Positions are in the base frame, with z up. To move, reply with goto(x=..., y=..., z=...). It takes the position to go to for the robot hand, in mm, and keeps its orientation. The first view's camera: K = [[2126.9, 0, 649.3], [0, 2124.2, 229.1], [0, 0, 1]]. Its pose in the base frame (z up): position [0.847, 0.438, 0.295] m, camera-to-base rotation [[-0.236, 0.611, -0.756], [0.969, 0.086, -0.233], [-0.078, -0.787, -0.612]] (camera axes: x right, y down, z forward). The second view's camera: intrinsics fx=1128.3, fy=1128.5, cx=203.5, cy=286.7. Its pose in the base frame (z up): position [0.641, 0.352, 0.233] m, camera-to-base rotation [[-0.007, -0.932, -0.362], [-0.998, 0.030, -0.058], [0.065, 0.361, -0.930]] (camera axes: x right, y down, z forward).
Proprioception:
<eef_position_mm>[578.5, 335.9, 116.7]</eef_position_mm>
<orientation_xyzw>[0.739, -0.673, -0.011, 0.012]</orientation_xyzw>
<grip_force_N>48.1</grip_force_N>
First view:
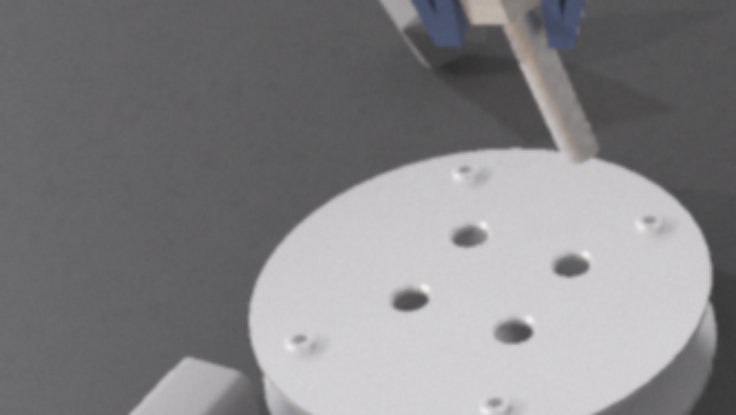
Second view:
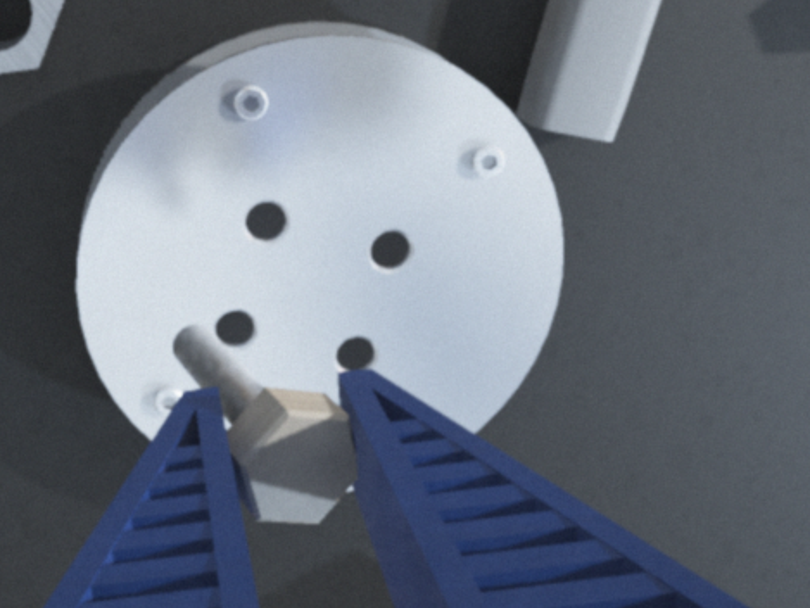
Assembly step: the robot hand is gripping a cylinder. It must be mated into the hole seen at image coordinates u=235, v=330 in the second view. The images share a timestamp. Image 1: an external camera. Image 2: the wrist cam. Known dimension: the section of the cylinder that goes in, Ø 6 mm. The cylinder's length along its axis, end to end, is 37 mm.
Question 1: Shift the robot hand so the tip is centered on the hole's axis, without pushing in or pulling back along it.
goto(x=565.2, y=326.9, z=116.7)
